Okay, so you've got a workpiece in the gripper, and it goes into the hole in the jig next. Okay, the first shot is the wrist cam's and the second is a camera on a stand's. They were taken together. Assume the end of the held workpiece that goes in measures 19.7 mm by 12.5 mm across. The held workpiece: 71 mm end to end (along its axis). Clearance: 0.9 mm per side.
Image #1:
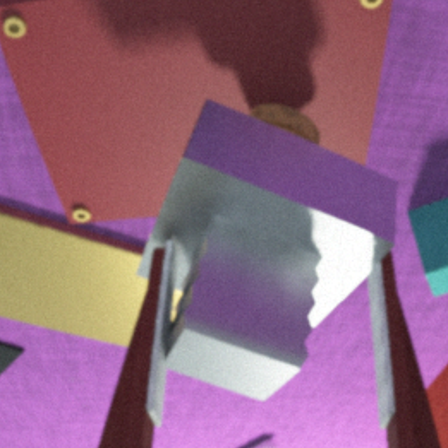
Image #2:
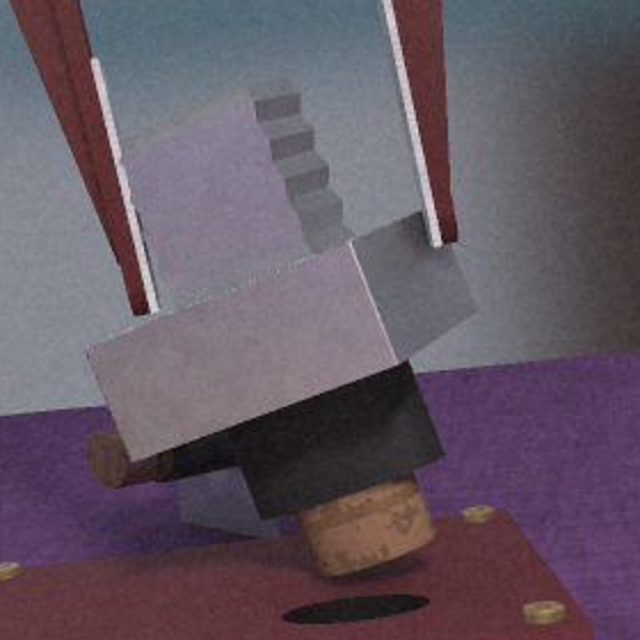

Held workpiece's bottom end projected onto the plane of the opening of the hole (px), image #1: (283, 115)
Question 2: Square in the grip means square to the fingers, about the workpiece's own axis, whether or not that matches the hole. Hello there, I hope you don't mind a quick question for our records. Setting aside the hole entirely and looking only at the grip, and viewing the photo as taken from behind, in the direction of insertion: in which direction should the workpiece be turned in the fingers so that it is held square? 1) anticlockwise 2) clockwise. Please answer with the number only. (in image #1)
1
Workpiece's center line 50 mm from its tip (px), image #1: (248, 278)
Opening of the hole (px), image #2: (355, 608)
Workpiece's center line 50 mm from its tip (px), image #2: (254, 245)
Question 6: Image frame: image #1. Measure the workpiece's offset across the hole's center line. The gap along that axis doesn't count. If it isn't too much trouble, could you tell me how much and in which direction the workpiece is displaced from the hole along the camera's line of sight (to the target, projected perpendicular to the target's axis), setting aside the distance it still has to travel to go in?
15 mm toward the camera
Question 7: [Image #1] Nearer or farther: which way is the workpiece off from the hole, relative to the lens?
Nearer
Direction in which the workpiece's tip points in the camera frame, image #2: [0.38, 0.92, 0.13]
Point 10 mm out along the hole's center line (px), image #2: (347, 541)
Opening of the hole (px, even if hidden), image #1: (265, 157)
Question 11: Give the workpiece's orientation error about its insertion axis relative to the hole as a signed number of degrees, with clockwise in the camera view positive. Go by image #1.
22°
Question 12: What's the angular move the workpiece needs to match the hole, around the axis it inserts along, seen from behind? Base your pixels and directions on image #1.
22 degrees counterclockwise
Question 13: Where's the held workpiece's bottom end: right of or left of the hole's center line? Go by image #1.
Right
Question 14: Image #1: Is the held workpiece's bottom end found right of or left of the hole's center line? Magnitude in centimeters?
Right, 0.7 cm
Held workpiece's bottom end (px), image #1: (285, 124)
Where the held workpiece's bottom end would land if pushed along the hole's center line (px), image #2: (381, 580)
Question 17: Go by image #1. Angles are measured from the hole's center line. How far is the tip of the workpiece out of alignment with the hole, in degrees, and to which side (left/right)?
15 degrees, right
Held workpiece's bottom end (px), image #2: (378, 556)
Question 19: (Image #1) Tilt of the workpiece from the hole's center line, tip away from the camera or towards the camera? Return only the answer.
Away
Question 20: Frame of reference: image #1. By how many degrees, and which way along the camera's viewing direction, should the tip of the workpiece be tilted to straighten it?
5° toward the camera
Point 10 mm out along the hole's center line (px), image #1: (268, 183)
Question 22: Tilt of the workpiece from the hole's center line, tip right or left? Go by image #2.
Right
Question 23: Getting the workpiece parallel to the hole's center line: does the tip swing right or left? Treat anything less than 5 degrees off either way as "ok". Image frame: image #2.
Left
